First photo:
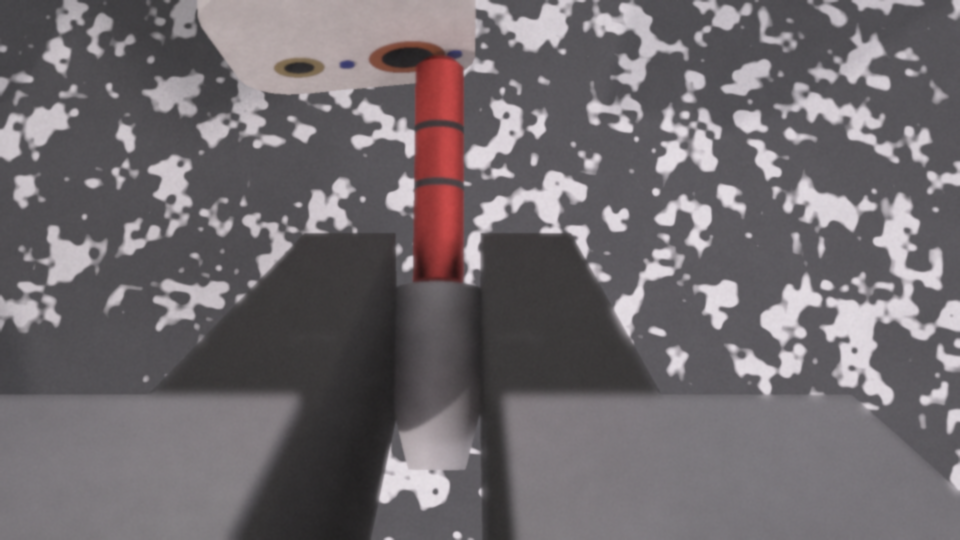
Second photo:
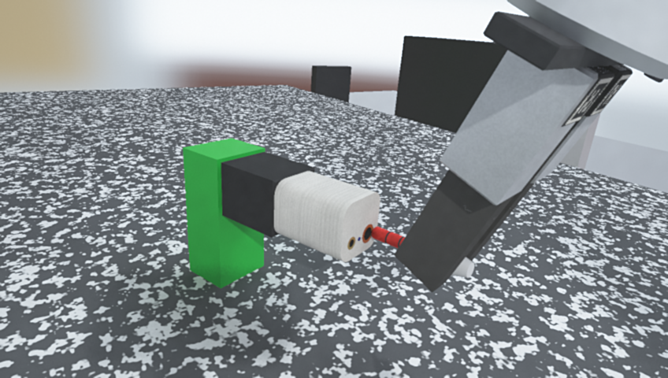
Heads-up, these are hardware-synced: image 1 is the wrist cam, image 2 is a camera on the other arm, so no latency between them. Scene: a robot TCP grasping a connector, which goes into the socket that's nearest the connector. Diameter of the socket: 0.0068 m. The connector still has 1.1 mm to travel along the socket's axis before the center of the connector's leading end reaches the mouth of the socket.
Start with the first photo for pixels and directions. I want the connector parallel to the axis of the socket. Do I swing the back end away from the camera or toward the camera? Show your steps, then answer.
If it were straight, the connector would be seen about 67° from end-on
It's seen about 65° from end-on
Its back end leans 67 - 65 = 2° toward the camera, so its leading end points away from the camera
Final answer: away
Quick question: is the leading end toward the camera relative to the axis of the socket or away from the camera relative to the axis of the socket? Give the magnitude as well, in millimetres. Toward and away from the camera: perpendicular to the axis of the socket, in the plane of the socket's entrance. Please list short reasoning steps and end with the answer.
The first photo: leading end at (439, 62), socket at (407, 57)
The second photo: leading end at (374, 231), socket at (367, 233)
Let g be the gap along the axis, d the offset away from the first photo's camera, and s the offset to the right in the first photo
s ≈ 4.2 mm
In the first photo it looks 1.0 mm out along the axis: 0.92 g + 0.39 d - 0.01 s = 1.0
In the second photo it looks -1.9 mm across the axis (down is positive): 0.88 d - 0.48 s = -1.9
Solving: g = 1.1 mm, d = 0.1 mm
Final answer: 0.1 mm away
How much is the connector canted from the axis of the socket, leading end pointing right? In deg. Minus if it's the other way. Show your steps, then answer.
Leading end at (439, 62)
50 mm back along its center line: (436, 453)
If it were straight, that would be at (478, 451)
The difference has a component of 41.4 px left
At about 8.27 px/mm, that's 41.4 / 8.27 = 5.0 mm
Its back end leans asin(5.0 / 50) = 6° that way, so its leading end points right
Final answer: 6
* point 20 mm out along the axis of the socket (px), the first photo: (421, 206)
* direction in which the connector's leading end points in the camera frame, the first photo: [0.00, -0.98, 0.18]
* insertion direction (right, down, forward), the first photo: [-0.10, -0.98, 0.15]
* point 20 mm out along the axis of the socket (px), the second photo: (403, 247)
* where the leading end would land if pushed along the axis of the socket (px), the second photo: (372, 231)
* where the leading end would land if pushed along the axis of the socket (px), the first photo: (439, 54)
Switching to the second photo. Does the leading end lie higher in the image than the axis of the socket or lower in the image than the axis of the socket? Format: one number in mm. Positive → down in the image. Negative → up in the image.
-1.9
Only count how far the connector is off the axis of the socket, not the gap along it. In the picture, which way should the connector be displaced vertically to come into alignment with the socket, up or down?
Down
